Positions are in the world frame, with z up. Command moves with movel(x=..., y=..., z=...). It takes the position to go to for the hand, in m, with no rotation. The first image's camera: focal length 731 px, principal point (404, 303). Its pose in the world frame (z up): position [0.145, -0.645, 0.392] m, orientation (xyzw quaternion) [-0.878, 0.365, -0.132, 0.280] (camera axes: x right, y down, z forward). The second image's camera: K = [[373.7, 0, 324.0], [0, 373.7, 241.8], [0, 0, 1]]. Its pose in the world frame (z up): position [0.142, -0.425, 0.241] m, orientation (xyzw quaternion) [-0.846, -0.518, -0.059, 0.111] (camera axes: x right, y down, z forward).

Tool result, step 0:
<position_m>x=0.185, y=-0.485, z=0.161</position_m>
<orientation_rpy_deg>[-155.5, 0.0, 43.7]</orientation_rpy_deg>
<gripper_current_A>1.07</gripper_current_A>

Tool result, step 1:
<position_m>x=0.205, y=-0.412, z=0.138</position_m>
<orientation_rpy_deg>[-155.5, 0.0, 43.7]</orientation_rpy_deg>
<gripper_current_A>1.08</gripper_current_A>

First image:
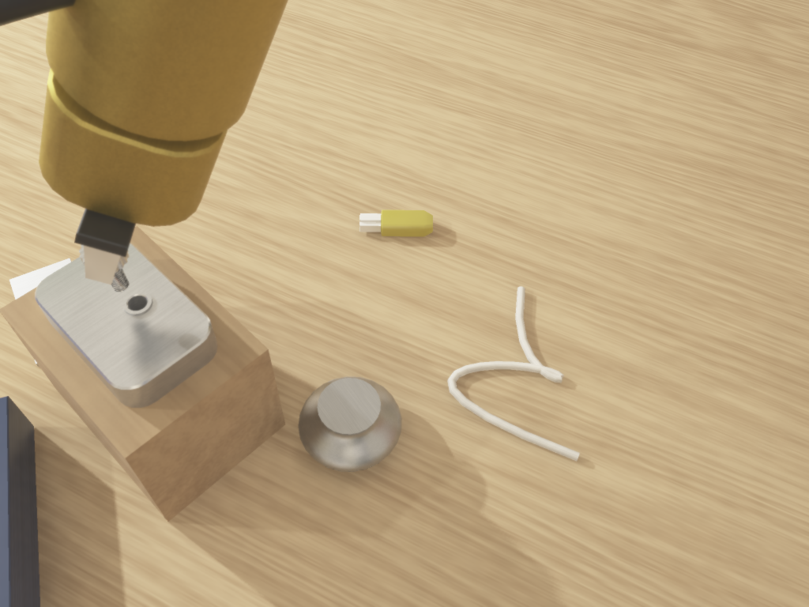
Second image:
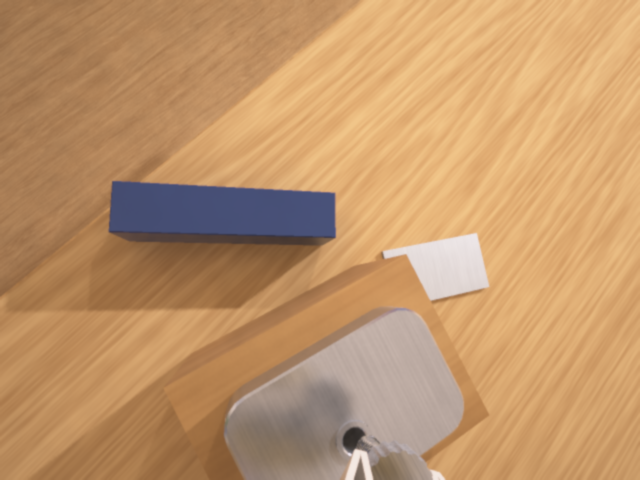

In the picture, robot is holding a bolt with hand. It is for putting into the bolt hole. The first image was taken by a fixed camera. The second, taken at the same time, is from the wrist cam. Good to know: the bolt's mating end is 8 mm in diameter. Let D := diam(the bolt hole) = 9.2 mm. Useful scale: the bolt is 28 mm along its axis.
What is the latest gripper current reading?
1.08 A

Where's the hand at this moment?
x=0.205, y=-0.412, z=0.138

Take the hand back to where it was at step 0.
movel(x=0.185, y=-0.485, z=0.161)

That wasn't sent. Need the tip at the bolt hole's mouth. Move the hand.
movel(x=0.208, y=-0.414, z=0.123)
